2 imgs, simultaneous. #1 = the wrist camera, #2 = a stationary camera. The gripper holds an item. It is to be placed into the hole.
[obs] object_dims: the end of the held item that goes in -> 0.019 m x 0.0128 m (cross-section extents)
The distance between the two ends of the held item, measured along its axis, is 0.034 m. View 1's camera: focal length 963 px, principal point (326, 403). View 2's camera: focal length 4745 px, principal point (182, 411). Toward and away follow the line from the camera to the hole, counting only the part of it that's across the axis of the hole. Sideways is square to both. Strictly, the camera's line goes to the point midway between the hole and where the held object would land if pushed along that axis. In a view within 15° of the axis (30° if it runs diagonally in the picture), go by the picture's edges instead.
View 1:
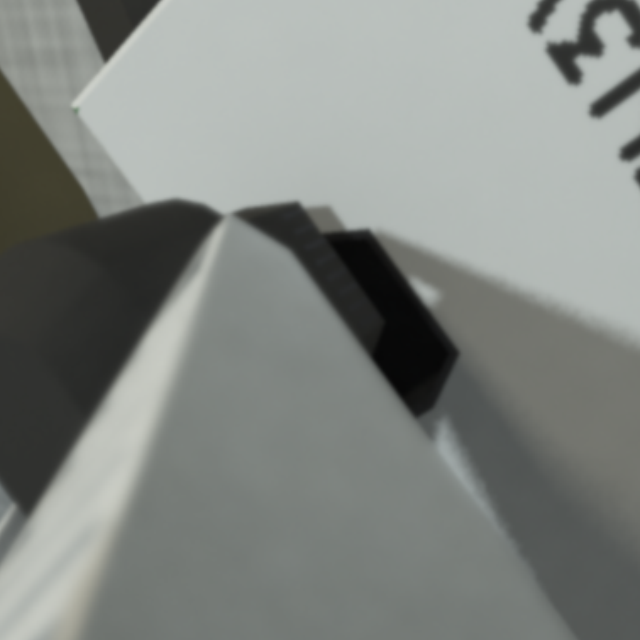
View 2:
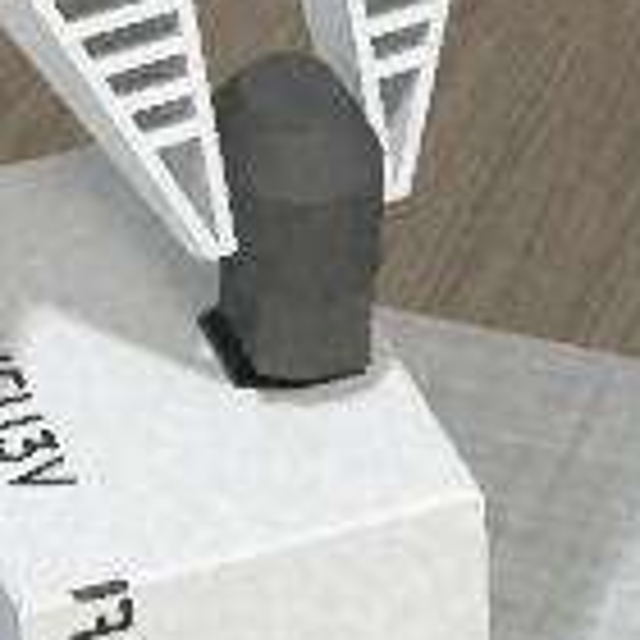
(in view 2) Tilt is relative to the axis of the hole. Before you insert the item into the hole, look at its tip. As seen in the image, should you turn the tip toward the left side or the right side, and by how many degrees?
The right side, 3 degrees

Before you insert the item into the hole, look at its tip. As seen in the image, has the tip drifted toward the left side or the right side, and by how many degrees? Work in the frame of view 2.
The left side, 3 degrees

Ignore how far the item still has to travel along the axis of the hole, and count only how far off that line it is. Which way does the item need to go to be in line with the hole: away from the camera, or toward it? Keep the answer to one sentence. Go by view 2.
It needs to go away from the camera.

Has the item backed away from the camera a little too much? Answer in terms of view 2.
No

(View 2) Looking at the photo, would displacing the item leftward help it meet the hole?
Yes

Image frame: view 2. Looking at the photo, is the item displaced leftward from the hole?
No

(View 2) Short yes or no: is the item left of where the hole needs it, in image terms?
No

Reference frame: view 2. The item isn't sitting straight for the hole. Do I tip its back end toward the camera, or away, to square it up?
Away
